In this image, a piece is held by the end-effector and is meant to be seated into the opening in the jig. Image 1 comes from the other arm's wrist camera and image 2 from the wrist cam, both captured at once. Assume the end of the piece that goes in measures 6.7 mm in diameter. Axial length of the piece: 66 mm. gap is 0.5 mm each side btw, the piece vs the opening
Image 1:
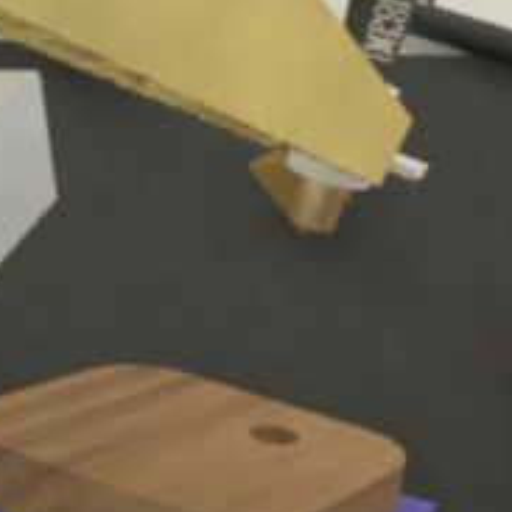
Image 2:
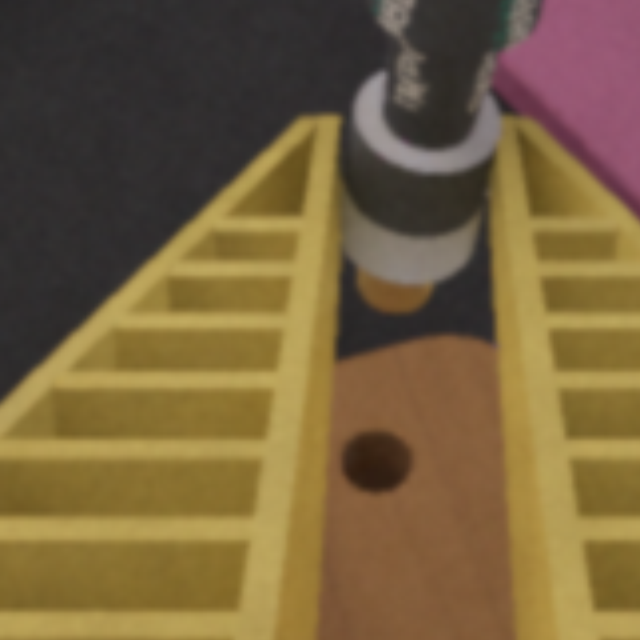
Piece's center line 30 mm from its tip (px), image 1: [374, 27]
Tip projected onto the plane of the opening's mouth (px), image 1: [275, 440]

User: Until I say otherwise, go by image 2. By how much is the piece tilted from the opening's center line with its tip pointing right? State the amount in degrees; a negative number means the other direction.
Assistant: -8

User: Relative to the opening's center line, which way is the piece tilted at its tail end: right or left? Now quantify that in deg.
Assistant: Right, 8°
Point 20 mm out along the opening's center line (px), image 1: [296, 305]
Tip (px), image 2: [394, 285]
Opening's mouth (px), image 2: [376, 459]

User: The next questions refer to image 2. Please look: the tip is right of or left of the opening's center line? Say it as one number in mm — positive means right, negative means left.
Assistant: 2.0

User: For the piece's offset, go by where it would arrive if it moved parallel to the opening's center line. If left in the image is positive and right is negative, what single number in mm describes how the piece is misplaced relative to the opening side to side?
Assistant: -2.0 mm

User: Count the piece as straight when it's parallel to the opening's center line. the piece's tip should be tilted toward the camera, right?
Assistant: no

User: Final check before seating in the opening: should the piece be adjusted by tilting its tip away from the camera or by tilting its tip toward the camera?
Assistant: It should be adjusted by tilting its tip 3° away from the camera.
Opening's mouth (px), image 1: [274, 434]
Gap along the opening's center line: 33.0 mm
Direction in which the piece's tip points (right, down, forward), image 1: [-0.32, 0.93, 0.17]
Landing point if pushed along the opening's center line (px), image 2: [396, 473]
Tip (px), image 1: [312, 224]
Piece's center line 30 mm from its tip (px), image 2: [443, 47]
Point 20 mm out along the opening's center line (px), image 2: [373, 351]

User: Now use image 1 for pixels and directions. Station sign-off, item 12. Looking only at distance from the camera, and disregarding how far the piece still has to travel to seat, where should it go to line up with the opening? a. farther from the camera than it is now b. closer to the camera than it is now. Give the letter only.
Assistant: a

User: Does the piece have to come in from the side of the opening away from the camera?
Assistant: No
